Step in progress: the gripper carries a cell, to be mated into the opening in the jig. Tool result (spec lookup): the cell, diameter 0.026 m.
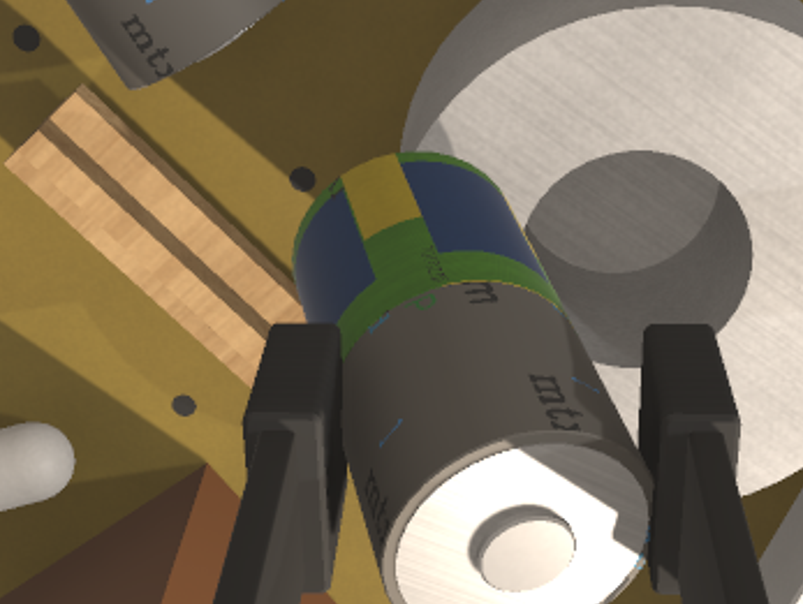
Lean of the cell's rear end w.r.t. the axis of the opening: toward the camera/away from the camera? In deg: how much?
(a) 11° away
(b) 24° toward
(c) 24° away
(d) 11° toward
a
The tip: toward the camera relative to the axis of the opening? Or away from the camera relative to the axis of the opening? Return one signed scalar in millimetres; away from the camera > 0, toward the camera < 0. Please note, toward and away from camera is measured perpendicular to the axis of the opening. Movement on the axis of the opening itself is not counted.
-6.2
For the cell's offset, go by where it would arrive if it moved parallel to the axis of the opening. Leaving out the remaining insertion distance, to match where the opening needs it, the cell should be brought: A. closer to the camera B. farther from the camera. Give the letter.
B
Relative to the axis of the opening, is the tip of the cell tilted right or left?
left
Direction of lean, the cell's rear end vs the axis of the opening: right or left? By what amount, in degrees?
14° right
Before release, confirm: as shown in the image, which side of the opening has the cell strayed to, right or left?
Left
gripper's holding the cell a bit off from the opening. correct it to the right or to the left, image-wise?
to the right
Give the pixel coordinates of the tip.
(404, 250)
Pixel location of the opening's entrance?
(635, 262)
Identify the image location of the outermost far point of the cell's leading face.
(408, 342)
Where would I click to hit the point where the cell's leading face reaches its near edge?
(400, 150)
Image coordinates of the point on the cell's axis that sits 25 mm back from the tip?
(457, 380)
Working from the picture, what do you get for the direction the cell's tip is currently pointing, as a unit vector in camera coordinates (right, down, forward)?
[-0.26, -0.59, 0.76]
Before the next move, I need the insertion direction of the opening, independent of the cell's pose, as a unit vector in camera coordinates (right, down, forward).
[0.00, -0.46, 0.89]
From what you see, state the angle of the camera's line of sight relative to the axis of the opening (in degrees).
23
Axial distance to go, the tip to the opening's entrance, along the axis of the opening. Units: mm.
8.1 mm
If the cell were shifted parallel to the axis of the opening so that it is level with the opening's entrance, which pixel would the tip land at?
(408, 224)
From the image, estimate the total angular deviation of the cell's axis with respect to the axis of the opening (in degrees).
18
